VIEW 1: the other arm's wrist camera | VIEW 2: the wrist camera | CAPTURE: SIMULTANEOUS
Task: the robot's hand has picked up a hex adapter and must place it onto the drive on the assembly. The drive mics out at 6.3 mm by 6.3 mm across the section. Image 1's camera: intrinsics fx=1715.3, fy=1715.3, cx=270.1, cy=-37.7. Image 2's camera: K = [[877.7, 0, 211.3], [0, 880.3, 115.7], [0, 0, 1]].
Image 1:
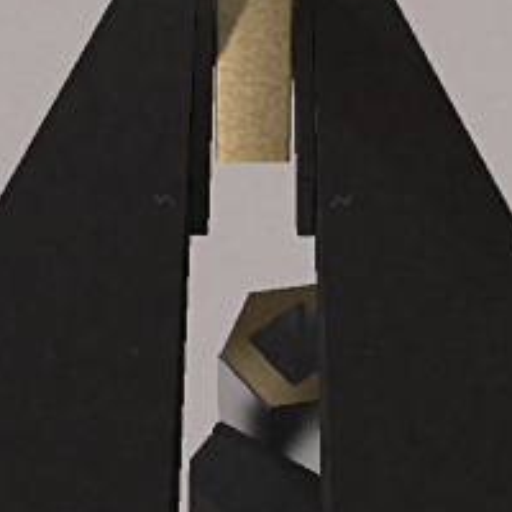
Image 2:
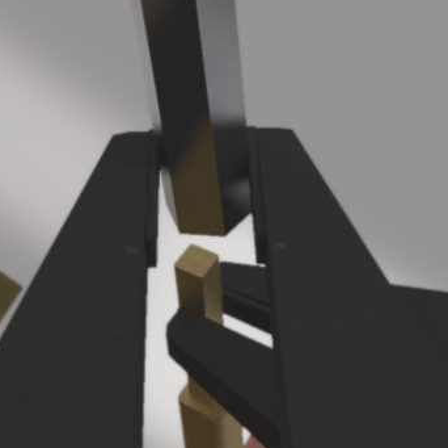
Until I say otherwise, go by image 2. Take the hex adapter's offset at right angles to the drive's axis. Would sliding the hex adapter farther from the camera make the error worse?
No
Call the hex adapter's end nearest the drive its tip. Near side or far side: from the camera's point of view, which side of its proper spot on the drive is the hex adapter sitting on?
Near side
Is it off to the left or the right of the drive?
right
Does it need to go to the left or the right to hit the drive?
left
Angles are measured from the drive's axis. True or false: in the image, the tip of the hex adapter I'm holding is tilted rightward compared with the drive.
True
